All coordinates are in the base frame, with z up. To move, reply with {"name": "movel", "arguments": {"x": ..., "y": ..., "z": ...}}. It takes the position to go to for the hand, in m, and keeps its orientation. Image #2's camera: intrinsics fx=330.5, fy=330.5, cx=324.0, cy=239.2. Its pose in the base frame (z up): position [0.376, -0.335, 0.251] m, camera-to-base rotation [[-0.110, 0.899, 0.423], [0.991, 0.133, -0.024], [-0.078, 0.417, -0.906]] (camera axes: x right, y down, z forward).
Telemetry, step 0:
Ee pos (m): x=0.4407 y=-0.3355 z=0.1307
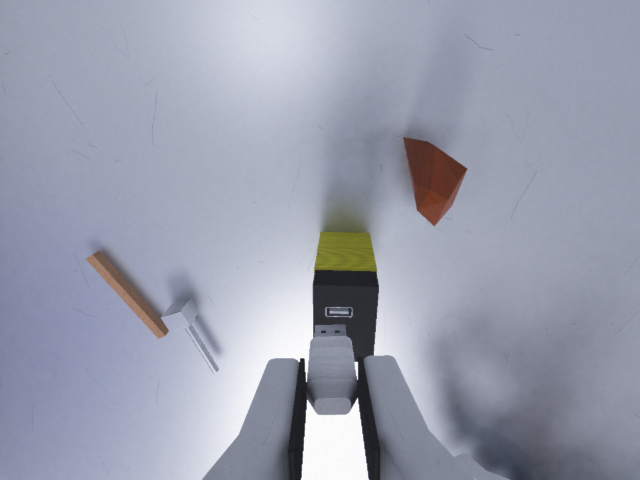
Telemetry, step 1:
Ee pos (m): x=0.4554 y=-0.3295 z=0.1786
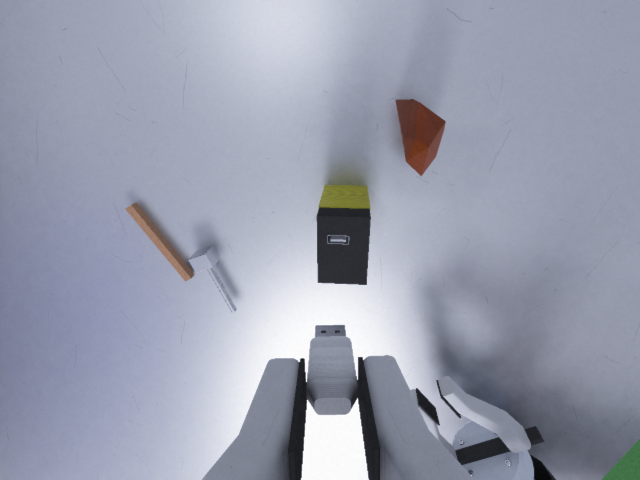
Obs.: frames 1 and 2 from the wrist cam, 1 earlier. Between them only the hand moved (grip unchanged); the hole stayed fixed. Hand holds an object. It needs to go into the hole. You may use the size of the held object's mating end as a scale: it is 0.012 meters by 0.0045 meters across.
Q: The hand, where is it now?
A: x=0.4554 y=-0.3295 z=0.1786
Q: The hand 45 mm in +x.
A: {"name": "movel", "arguments": {"x": 0.5004, "y": -0.3295, "z": 0.1786}}
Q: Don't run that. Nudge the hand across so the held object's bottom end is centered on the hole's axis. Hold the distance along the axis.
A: {"name": "movel", "arguments": {"x": 0.4511, "y": -0.3300, "z": 0.1786}}
